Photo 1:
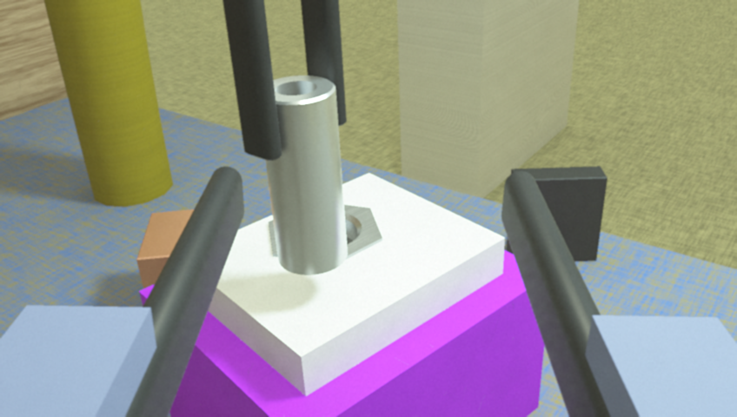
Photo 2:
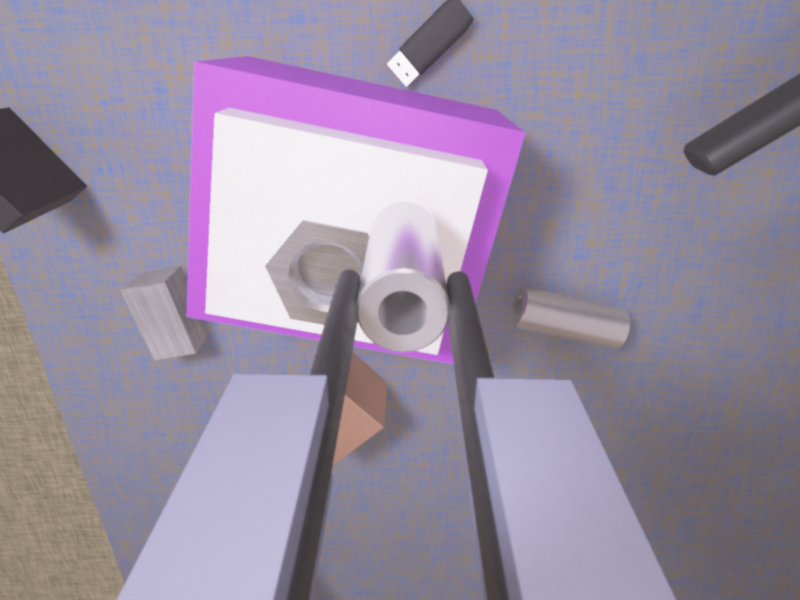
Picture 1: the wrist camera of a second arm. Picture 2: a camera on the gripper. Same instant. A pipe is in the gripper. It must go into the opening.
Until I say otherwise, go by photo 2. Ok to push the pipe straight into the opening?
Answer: No. Move the pipe 26.3 mm to the left and 29.7 mm further from the camera. Then guide it straight in.
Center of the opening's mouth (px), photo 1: [323, 229]
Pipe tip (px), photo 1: [312, 255]
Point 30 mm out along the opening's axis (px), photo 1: [318, 165]
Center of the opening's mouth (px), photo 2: [327, 277]
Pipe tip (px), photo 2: [404, 234]
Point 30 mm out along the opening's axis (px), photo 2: [316, 310]
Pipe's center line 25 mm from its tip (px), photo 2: [403, 259]
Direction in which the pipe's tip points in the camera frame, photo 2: [0.01, -0.44, 0.90]
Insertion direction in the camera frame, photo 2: [0.01, -0.44, 0.90]
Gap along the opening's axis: 13.3 mm
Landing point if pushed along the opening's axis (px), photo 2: [404, 223]
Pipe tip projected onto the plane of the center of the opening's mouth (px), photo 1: [315, 285]
